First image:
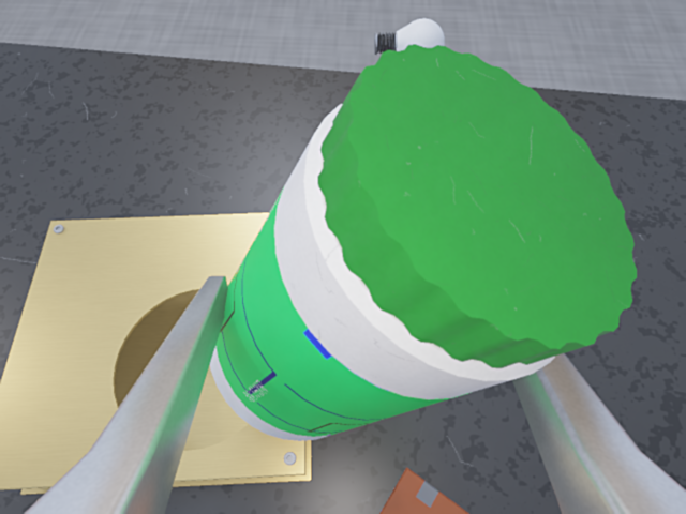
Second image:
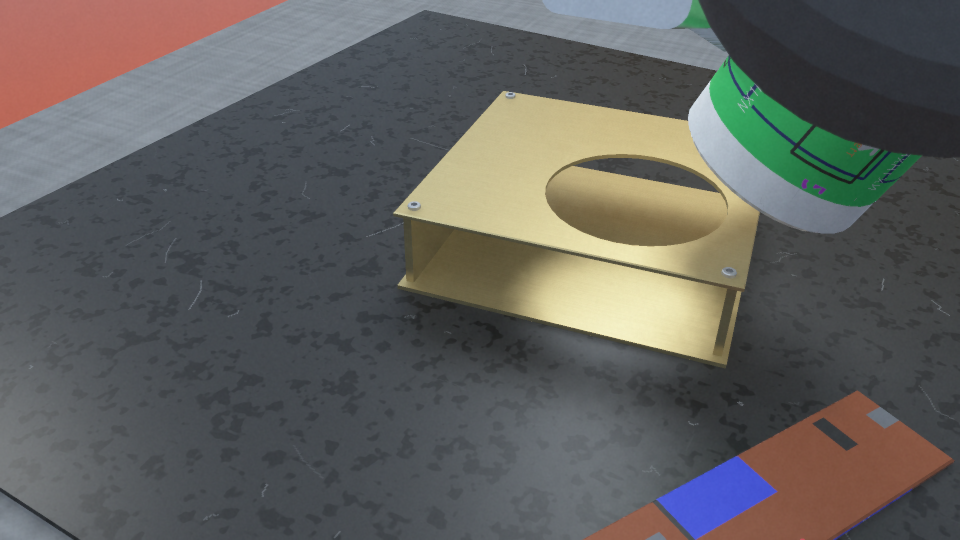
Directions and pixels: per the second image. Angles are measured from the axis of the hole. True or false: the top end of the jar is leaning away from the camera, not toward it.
False

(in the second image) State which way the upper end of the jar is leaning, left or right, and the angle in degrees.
Right, 24 degrees

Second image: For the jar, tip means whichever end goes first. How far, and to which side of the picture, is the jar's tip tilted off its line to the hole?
24° to the left

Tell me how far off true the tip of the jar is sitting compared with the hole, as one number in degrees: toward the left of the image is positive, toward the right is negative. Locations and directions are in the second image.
24°

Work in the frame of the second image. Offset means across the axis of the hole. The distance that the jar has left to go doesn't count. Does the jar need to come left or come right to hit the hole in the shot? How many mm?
Left, 41.6 mm

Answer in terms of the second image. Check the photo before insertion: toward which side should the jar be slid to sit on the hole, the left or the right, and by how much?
The left, 41.6 mm

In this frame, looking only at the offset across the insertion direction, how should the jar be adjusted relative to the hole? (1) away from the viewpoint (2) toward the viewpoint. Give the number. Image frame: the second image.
1

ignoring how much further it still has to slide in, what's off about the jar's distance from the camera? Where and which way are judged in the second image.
it's too close

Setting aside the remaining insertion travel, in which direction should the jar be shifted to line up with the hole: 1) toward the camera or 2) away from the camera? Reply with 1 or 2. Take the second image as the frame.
2
